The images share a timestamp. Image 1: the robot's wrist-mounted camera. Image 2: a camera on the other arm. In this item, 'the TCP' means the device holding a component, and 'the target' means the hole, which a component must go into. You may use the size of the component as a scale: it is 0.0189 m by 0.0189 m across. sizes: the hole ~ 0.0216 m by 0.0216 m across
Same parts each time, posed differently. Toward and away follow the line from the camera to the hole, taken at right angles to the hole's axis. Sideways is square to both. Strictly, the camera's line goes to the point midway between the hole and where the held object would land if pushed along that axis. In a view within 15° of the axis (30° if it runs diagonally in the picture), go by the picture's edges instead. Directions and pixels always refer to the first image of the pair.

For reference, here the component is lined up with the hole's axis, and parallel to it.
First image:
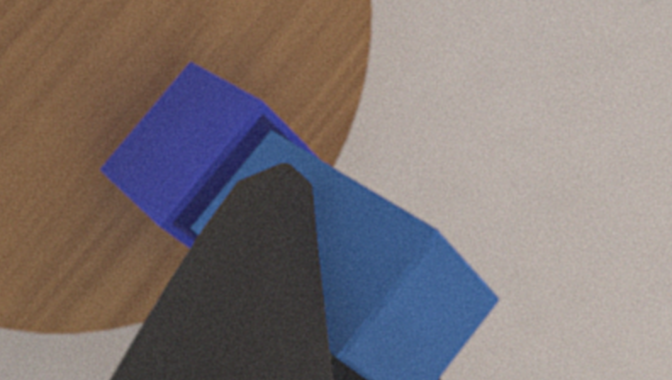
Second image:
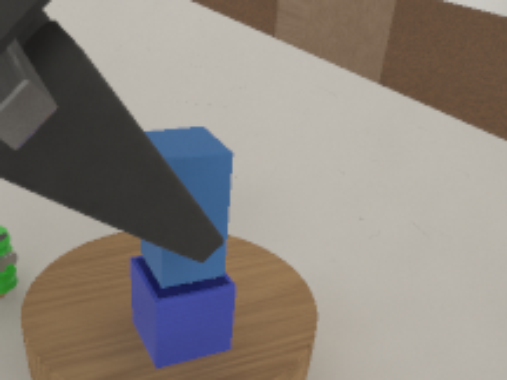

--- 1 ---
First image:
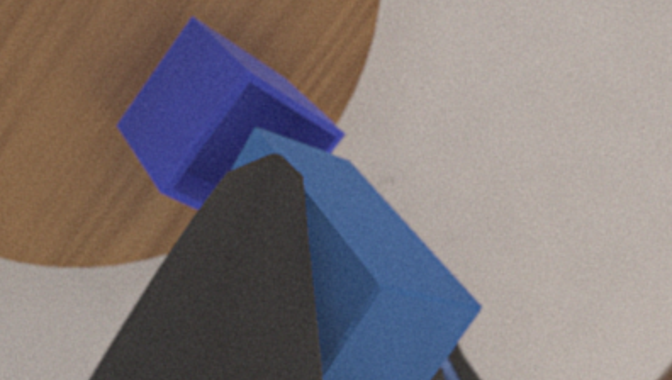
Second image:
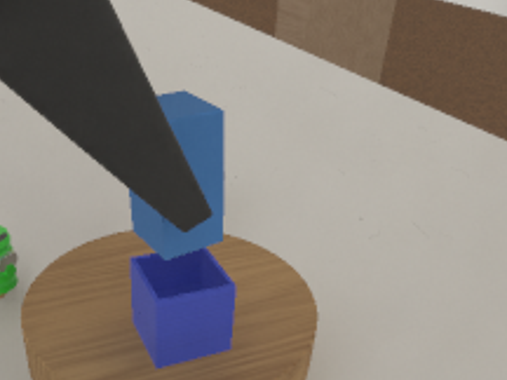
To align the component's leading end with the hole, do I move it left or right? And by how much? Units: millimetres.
right, 1.2 mm
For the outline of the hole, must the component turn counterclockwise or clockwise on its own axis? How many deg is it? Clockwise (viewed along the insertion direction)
clockwise, 10 degrees
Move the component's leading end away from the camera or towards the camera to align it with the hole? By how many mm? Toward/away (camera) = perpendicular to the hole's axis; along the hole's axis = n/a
away, 1.8 mm
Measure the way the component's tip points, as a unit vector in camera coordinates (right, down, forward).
[-0.44, -0.55, 0.71]

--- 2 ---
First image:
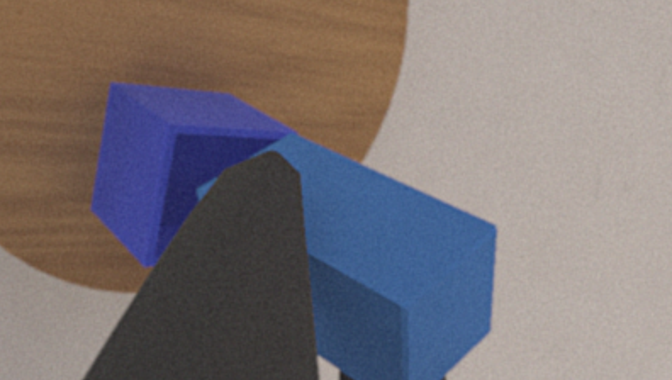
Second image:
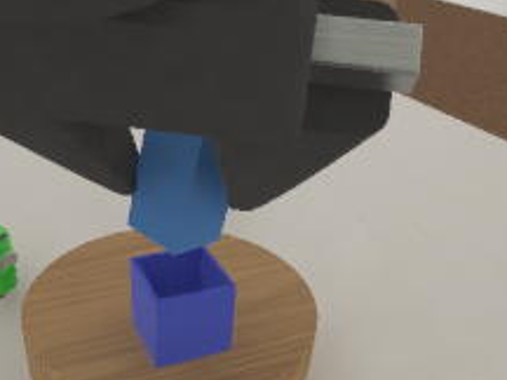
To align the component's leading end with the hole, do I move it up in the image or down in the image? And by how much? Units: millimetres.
down, 1.4 mm
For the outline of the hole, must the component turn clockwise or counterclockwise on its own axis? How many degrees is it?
clockwise, 26 degrees
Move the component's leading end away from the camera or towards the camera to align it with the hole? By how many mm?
away, 2.9 mm
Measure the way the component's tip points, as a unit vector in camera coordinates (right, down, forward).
[-0.72, -0.37, 0.59]

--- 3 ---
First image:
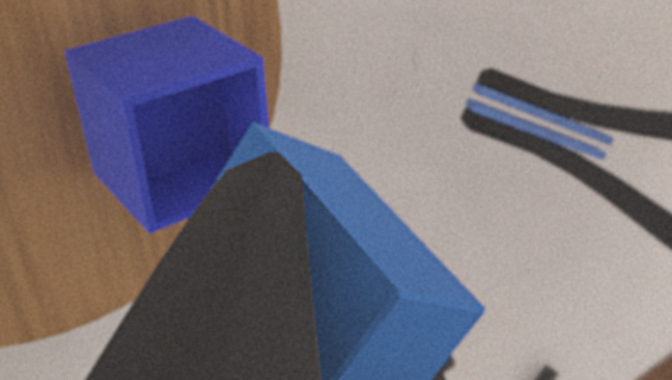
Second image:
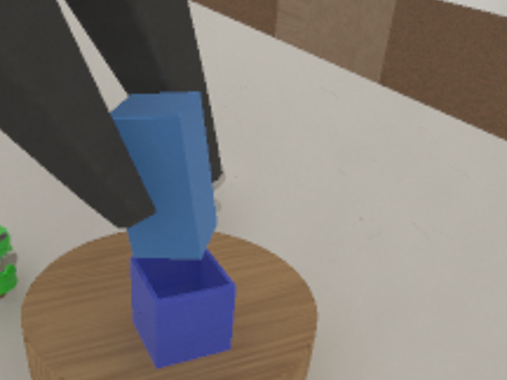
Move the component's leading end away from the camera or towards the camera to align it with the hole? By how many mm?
towards, 4.2 mm
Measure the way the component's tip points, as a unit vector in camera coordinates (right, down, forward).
[-0.50, -0.58, 0.64]

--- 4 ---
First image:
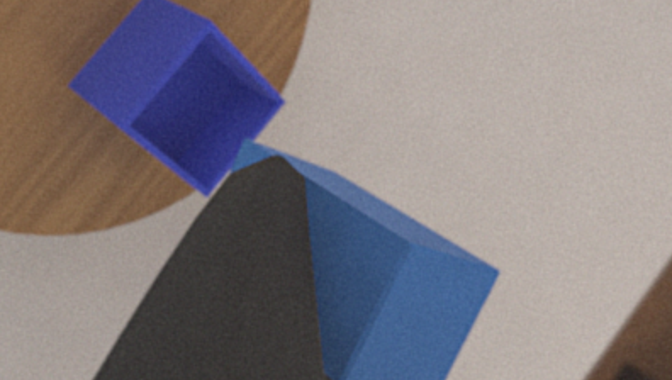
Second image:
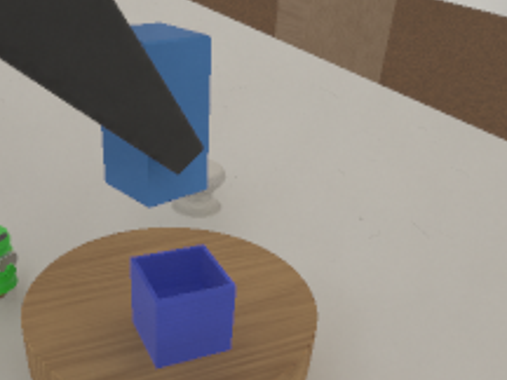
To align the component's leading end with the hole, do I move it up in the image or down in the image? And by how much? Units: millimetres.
up, 7.7 mm
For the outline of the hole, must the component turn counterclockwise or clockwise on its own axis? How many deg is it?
clockwise, 19 degrees
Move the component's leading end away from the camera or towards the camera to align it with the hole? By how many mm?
away, 0.6 mm
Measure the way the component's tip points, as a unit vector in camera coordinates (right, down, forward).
[-0.57, -0.38, 0.73]
